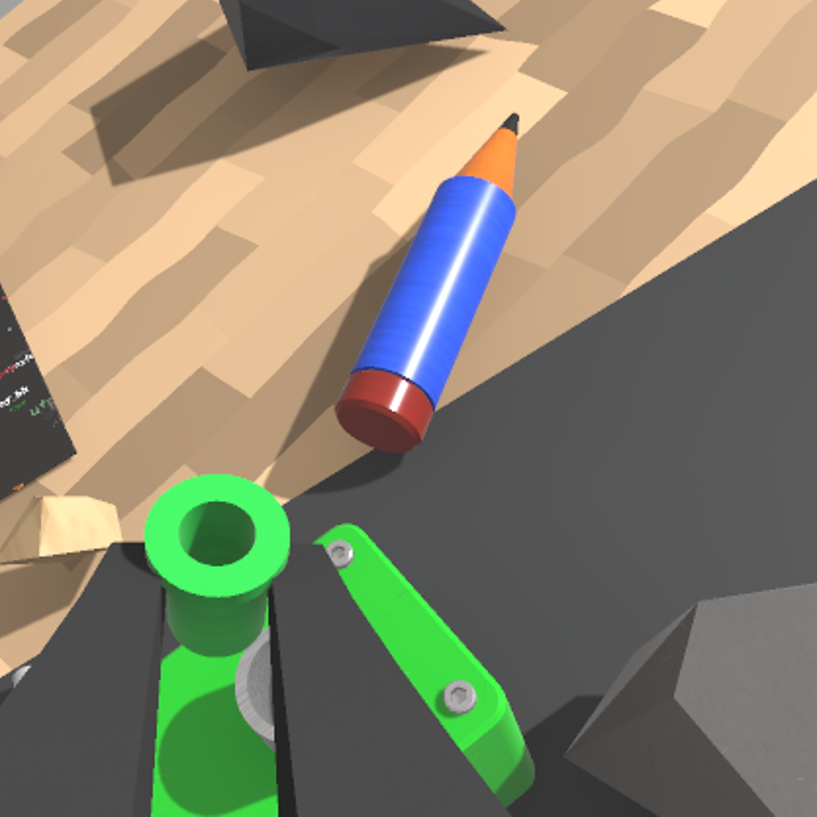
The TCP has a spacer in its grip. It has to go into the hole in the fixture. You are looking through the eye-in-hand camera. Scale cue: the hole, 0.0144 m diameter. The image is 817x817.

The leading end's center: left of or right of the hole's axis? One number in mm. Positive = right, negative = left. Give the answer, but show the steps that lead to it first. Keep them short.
Leading end at [216, 612], hole at [296, 677]
Gap along the axis ≈ 28.4 mm
Pushed straight in, it lands at [287, 699]
Its miss has a component of 10.3 px left
Scale that way ≈ 7.13 px/mm
Offset = 10.3 / 7.13 = 1.4 mm
Final answer: -1.4
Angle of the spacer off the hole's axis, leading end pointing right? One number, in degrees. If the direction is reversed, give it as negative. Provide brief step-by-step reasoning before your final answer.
Leading end at [216, 612]
10 mm back along its center line: [216, 565]
If it were straight, that would be at [185, 574]
The difference has a component of 29.4 px right
At about 8.63 px/mm, that's 29.4 / 8.63 = 3.4 mm
Its upper end leans asin(3.4 / 10) = 20° that way, so its leading end points left
Final answer: -20
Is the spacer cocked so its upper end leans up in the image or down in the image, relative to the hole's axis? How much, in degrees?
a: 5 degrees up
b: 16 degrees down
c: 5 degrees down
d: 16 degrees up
a
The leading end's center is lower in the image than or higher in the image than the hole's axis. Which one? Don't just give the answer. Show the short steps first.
Leading end at [216, 612], hole at [296, 677]
Gap along the axis ≈ 28.4 mm
Pushed straight in, it lands at [287, 699]
Its miss has a component of 20.9 px down in the image
Scale that way ≈ 7.15 px/mm
Offset = 20.9 / 7.15 = 2.9 mm
Final answer: lower
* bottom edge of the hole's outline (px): [299, 730]
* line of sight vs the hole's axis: 27 degrees
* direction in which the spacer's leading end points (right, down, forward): [-0.01, 0.69, 0.73]
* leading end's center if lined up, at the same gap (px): [228, 587]
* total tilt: 21 degrees
